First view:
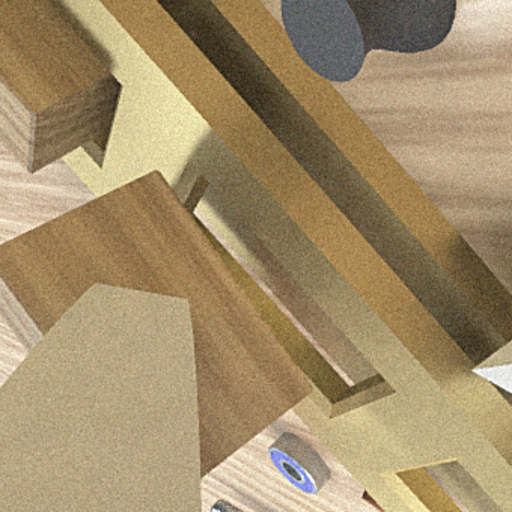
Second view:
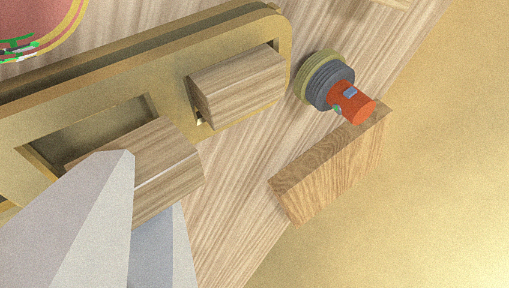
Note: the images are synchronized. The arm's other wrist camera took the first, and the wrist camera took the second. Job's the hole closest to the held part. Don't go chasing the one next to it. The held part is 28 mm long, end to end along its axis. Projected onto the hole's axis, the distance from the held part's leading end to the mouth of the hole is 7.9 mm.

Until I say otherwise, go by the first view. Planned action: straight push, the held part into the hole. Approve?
No. Tilt the held part's back end 6.2 degrees down in the image, pivoting on its leading end. Turn it 2.7 degrees counterclockwise, as seen from its back end. Shift the held part 6.4 mm down in the image and 4.6 mm away from the camera. Then push it straight in.

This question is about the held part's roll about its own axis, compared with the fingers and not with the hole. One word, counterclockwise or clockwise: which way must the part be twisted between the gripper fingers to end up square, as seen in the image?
counterclockwise

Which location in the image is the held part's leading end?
[219, 297]

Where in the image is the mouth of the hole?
[266, 304]

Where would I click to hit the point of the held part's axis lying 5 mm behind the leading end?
[195, 312]

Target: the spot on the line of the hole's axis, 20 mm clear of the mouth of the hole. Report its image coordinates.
[185, 373]

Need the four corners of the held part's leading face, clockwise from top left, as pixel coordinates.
[160, 172], [312, 387], [269, 403], [136, 217]

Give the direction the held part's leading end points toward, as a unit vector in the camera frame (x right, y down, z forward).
[0.66, -0.50, 0.56]

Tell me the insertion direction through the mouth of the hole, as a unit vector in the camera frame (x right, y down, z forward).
[0.59, -0.59, 0.56]

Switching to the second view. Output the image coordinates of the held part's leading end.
[127, 154]

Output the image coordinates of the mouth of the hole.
[103, 142]

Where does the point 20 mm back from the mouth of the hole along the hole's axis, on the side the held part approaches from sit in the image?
[117, 174]

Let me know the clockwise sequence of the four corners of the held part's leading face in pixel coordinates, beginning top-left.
[65, 164], [163, 115], [175, 146], [90, 193]

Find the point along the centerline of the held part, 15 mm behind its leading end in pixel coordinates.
[142, 175]

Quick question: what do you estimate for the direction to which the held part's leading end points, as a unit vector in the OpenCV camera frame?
[-0.64, -0.59, 0.50]

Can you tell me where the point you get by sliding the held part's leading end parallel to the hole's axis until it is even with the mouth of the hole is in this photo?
[121, 143]

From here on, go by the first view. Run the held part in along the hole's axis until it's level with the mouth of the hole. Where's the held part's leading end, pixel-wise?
[251, 271]

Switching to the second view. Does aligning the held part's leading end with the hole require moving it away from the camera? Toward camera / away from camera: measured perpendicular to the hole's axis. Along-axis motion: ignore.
No

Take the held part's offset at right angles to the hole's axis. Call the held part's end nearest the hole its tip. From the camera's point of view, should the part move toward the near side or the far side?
Toward the near side.

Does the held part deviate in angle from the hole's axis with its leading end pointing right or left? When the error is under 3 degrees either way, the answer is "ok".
Left

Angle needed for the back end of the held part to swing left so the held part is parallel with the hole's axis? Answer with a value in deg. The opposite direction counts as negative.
+6.2

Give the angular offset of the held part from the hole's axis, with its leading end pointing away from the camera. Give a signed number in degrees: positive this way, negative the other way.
+1.2

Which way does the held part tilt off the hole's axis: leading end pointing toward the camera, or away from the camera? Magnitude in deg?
1.2 degrees away
